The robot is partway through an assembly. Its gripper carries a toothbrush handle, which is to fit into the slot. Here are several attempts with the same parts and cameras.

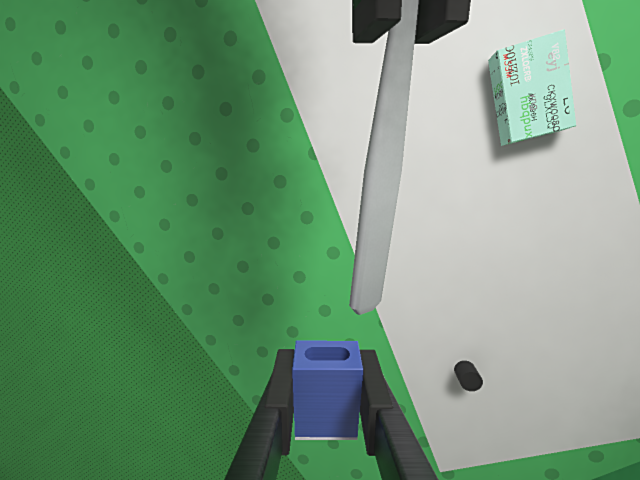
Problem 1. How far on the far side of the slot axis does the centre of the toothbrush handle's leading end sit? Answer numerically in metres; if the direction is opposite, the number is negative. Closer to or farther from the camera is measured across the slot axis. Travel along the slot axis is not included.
0.0170
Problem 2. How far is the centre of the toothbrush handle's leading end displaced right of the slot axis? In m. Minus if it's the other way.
0.0140
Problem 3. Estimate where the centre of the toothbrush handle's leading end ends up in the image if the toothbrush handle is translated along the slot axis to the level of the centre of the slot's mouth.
[363, 328]

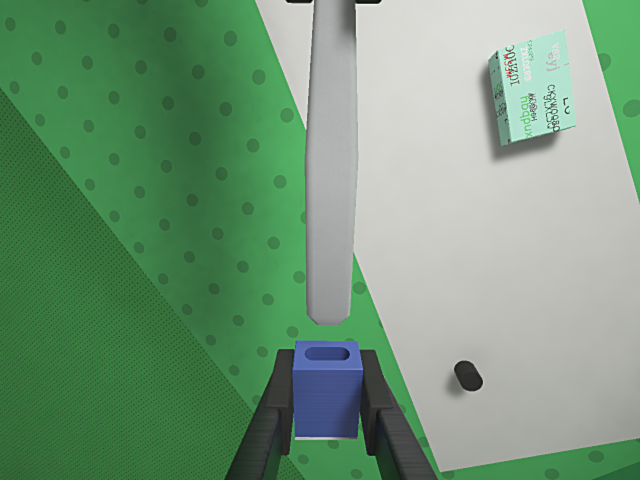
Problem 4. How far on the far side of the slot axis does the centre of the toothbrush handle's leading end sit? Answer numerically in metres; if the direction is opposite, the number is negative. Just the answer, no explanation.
0.0000
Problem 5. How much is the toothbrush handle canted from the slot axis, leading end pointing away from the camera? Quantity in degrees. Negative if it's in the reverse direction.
0
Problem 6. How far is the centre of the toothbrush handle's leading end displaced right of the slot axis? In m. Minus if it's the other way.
0.0000
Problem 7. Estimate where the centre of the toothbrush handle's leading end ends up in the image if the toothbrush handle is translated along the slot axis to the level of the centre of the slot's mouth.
[327, 353]

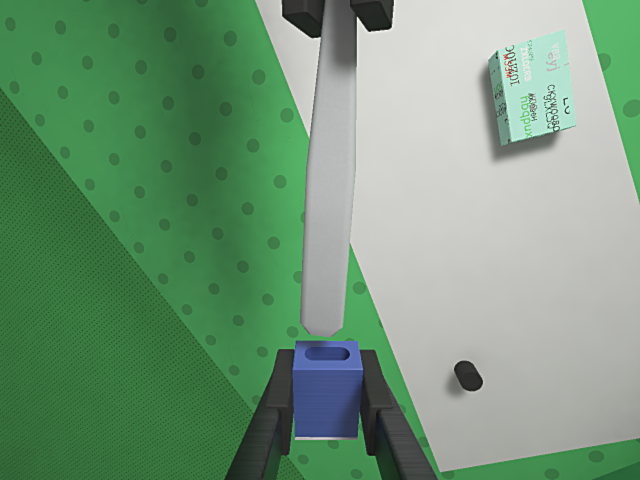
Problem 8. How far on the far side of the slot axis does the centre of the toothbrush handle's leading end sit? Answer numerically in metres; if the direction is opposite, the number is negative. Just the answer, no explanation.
-0.0019
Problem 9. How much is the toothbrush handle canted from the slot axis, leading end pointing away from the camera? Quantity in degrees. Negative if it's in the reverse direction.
-7
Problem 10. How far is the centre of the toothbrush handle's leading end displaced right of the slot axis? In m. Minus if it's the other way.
-0.0026
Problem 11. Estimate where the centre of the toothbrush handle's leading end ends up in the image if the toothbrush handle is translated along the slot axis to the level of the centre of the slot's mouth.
[320, 357]
